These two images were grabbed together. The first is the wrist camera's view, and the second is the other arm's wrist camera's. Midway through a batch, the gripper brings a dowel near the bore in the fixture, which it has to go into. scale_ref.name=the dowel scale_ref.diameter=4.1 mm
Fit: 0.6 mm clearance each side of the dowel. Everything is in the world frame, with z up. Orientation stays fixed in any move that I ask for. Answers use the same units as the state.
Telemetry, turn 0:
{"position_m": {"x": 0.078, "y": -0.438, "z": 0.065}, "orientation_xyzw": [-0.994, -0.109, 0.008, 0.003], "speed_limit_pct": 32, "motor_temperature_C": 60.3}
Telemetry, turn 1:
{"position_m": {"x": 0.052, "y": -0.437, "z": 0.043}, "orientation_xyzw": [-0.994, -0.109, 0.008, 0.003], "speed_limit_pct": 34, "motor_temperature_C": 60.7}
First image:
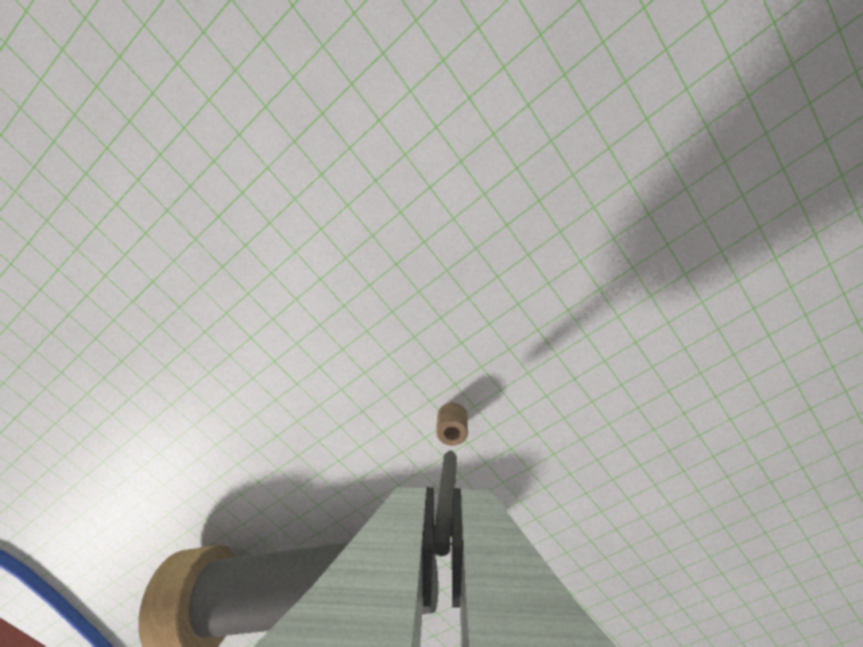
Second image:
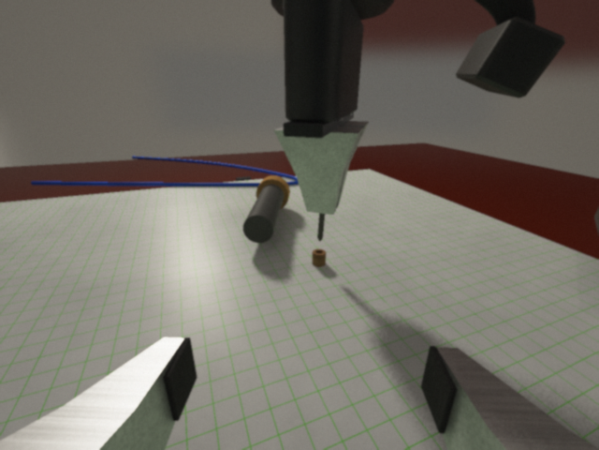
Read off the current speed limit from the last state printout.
34%
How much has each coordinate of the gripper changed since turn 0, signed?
{"x": -0.026, "y": 0.001, "z": -0.022}
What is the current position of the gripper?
{"x": 0.052, "y": -0.437, "z": 0.043}
